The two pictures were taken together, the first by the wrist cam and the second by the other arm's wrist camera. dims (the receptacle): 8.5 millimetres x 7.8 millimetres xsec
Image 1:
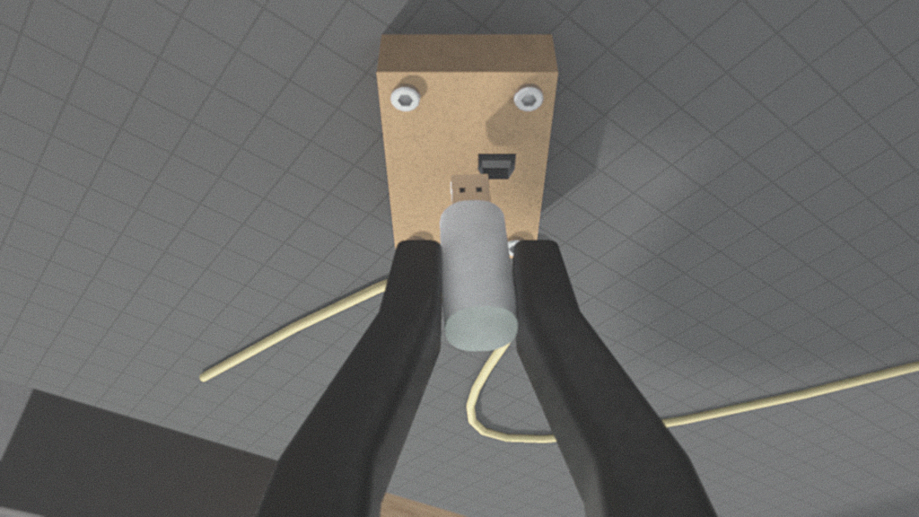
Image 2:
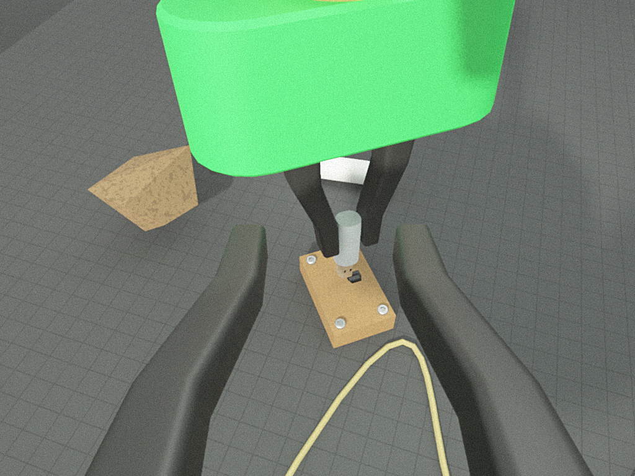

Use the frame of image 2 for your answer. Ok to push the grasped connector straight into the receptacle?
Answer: Not yet. Tilt the grasped connector's back end 6.5° nearer to the camera, pivoting on its tip. Shift the grasped connector 6 mm to the right and 3 mm further from the camera. Then guide it straight in.
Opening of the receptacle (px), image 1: (496, 166)
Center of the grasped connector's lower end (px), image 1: (469, 187)
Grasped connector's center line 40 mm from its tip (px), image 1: (481, 324)
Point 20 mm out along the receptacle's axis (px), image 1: (499, 231)
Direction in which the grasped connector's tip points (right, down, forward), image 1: [-0.04, -0.69, 0.73]
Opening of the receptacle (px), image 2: (354, 276)
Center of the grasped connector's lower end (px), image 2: (344, 273)
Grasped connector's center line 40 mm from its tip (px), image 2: (348, 220)
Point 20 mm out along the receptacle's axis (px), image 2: (356, 255)
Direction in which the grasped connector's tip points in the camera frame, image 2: [-0.01, 0.72, 0.69]
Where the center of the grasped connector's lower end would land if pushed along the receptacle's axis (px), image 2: (344, 280)
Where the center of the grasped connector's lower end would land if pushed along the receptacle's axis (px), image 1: (468, 166)
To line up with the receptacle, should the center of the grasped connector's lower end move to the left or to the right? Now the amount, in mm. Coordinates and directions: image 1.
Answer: Right, 6 mm
